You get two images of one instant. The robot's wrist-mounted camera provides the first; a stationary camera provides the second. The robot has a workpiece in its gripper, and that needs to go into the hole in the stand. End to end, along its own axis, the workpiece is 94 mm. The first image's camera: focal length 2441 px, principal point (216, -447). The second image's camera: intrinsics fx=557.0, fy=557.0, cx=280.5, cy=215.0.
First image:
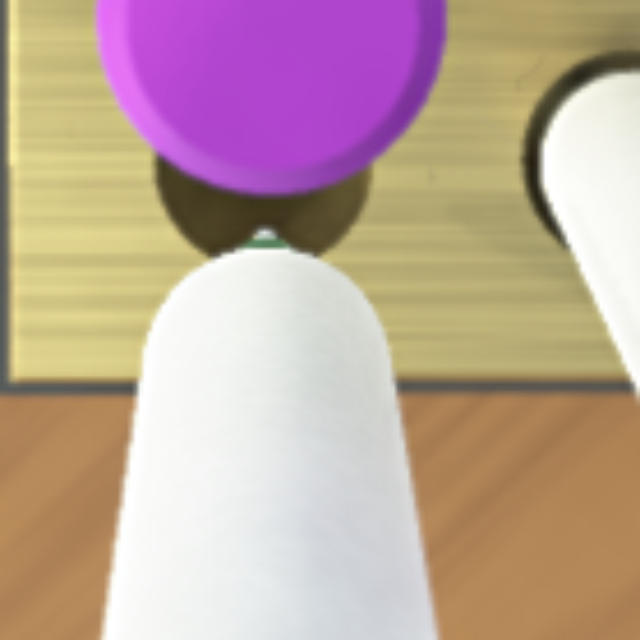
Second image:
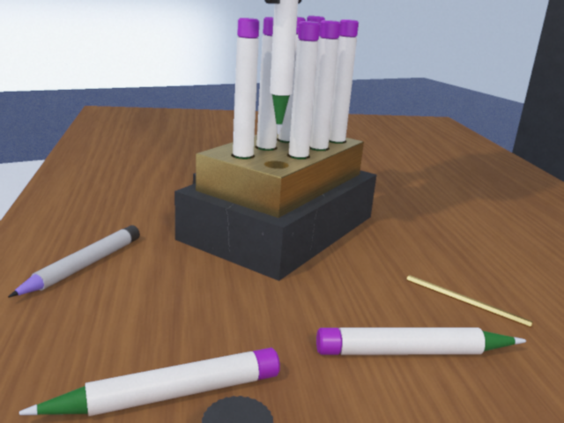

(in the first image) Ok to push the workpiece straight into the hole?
Yes. It's lined up and straight, so push it straight in.
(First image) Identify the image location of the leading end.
(265, 240)
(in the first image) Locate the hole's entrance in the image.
(263, 161)
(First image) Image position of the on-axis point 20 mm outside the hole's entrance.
(265, 254)
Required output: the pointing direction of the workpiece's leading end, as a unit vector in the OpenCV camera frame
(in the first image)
[0.02, 0.00, 1.00]
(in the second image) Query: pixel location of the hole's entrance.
(276, 164)
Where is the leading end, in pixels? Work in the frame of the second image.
(278, 134)
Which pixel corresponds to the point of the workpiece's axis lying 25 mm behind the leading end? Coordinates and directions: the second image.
(281, 86)
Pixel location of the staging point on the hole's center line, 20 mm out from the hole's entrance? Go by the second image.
(278, 129)
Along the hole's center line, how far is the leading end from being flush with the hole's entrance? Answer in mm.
17 mm
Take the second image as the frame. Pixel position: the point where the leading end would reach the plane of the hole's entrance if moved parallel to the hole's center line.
(276, 164)
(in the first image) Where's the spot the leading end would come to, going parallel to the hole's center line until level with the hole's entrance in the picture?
(263, 162)
